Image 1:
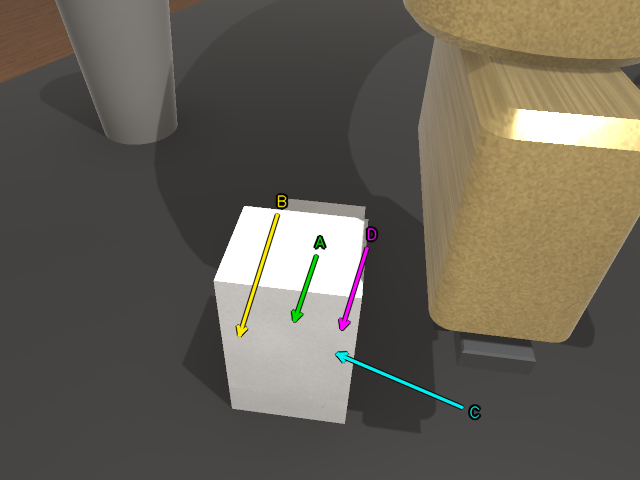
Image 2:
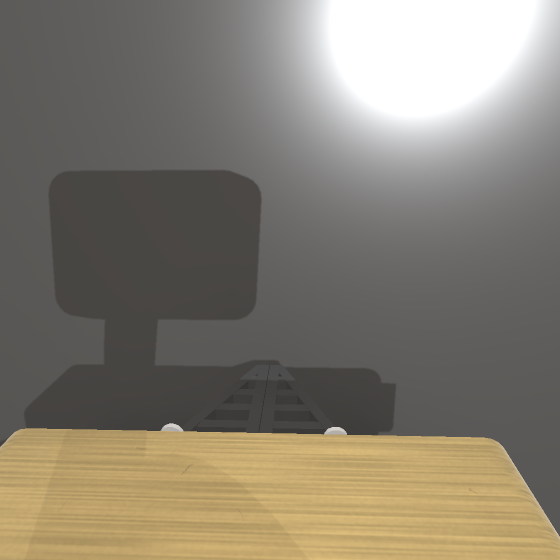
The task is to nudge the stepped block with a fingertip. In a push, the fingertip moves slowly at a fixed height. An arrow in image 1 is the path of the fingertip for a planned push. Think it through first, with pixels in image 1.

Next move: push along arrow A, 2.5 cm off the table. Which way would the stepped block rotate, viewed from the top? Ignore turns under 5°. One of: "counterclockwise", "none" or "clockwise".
Center of mass: (303, 297)
Path: (316, 256) to (294, 320)
The line of the push goes through the center of mass.
That leaves almost no lever to turn it.
Answer: none
